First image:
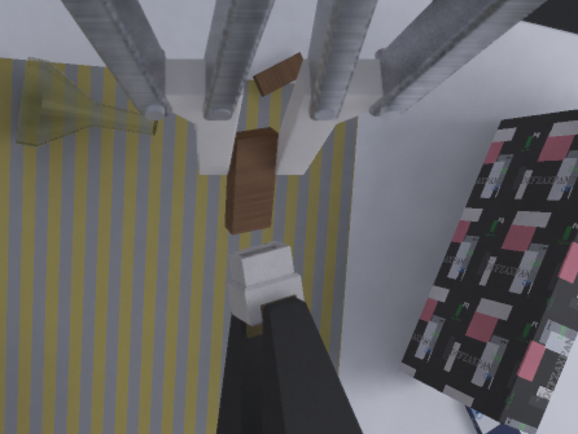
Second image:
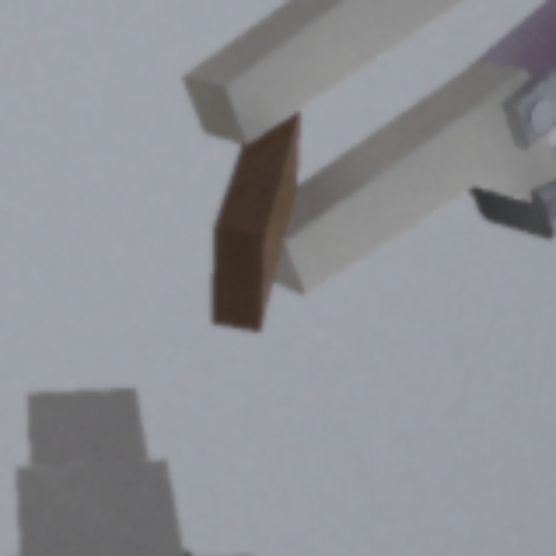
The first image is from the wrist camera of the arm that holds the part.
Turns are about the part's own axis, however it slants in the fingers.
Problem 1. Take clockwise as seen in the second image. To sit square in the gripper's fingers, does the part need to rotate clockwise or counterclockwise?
counterclockwise

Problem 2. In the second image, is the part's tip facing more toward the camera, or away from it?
toward
